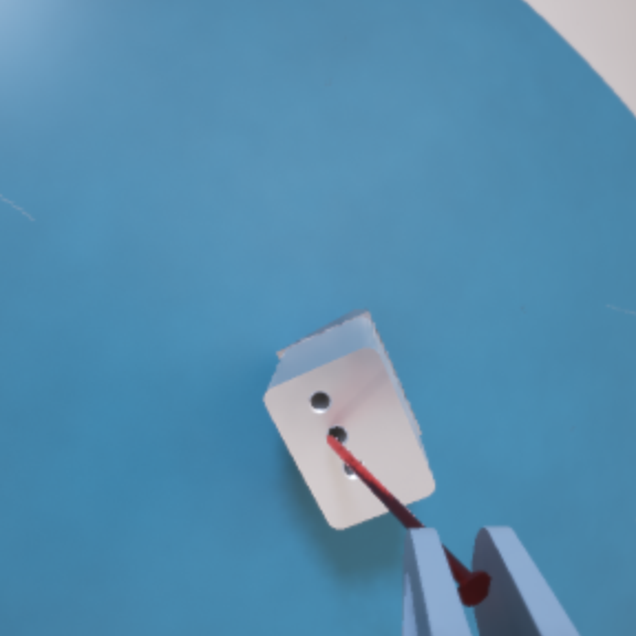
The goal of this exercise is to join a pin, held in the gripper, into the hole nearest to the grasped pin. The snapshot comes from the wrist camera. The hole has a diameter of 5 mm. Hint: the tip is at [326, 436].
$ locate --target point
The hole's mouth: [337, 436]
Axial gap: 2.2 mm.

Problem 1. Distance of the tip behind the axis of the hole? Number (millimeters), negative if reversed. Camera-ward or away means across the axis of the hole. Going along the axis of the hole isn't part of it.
-0.8
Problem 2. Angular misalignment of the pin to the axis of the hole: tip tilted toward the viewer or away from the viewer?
away
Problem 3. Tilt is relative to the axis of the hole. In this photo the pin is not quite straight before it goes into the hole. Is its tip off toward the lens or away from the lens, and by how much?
Away from the lens, 3°
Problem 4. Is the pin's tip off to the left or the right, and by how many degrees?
The left, 21°
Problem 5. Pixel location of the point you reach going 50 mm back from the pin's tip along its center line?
[418, 530]
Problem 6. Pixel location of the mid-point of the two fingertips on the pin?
[450, 552]
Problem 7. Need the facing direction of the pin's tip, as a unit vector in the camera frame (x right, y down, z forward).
[-0.35, -0.34, 0.87]
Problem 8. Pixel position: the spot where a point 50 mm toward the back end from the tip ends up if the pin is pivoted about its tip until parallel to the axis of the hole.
[318, 546]
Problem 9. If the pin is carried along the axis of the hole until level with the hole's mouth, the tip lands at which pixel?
[327, 432]
